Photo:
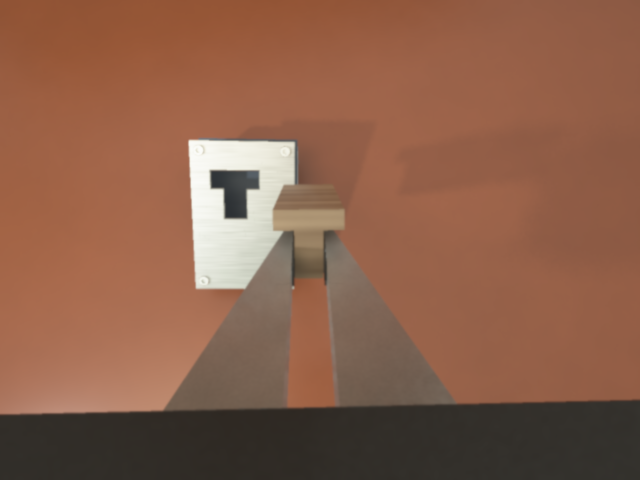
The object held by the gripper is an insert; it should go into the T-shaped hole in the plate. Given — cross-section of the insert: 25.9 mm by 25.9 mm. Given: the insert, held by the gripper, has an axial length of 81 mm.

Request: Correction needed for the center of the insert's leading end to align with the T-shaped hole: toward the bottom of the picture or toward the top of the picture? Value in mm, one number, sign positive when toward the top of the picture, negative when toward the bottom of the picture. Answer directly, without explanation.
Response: 3.0
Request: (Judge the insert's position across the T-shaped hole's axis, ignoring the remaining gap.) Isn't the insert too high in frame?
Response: No
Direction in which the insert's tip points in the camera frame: [-0.03, -0.23, 0.97]
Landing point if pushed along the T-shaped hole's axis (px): [308, 199]
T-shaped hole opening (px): [235, 194]
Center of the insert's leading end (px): [308, 208]
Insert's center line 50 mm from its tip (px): [308, 227]
